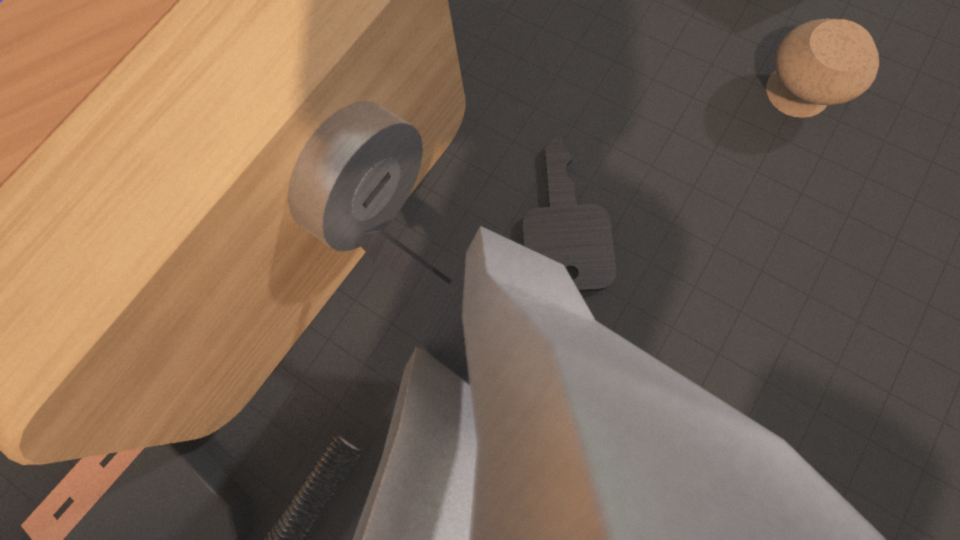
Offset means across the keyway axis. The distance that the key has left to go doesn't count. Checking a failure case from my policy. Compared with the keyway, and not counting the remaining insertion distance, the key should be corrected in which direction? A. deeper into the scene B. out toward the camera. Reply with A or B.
B
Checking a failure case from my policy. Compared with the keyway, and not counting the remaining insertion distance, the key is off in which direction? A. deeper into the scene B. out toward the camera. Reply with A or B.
A
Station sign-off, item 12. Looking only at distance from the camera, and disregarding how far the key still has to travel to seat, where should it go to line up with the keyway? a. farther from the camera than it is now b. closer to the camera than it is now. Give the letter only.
b
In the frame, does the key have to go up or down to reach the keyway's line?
It has to go up in the frame.
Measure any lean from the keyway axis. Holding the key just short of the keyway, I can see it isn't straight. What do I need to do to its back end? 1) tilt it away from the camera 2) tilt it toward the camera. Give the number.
2
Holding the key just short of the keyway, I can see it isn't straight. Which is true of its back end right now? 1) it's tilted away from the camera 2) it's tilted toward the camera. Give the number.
1
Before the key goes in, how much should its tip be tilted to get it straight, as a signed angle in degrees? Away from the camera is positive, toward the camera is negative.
+5°
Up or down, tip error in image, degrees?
Up 2°
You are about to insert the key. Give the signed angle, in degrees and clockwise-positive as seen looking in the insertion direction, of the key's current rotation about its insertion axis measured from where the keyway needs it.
-33°
